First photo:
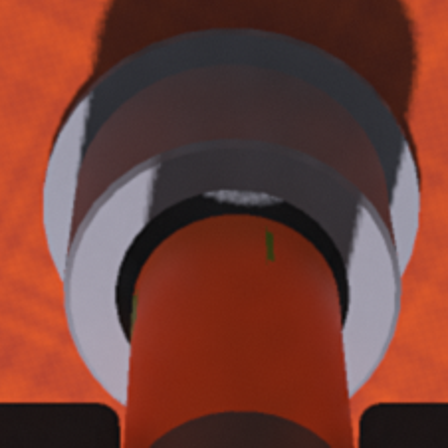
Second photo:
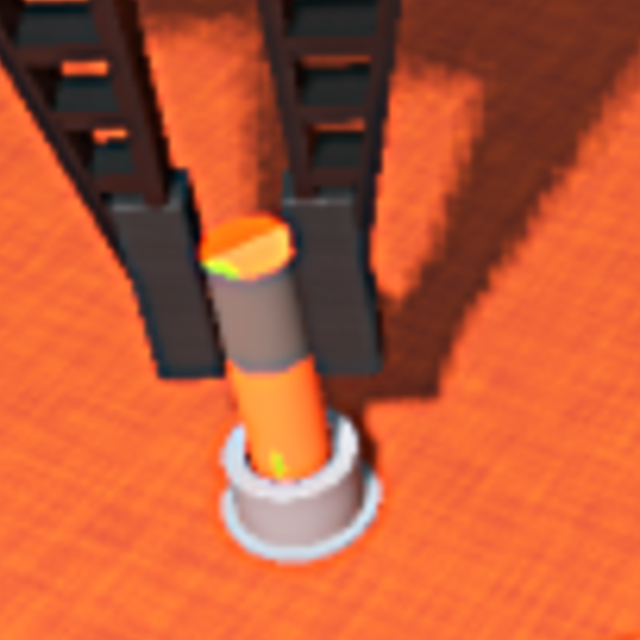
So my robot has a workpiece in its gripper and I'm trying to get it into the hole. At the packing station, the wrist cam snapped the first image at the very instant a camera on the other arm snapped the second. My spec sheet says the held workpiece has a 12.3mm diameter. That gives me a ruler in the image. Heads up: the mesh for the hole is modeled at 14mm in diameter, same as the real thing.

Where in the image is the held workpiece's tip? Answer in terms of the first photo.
(236, 307)
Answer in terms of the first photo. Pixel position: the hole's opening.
(232, 296)
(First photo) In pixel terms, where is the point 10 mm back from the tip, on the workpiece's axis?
(237, 394)
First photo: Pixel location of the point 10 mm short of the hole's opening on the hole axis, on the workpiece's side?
(233, 383)
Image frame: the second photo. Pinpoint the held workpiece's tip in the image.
(291, 450)
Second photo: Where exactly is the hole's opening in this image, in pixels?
(290, 447)
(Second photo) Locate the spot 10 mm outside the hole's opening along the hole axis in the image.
(280, 402)
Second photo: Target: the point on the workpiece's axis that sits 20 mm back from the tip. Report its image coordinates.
(270, 356)
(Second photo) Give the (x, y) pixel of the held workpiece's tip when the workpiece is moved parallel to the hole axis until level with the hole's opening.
(291, 451)
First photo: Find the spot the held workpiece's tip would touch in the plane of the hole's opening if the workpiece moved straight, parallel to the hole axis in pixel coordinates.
(236, 306)
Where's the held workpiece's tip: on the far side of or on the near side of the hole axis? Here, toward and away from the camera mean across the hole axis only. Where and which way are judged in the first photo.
Far side
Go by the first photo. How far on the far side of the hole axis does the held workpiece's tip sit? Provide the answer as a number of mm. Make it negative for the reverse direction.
0.7
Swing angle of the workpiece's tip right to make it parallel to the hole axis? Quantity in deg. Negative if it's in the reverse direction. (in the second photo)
0
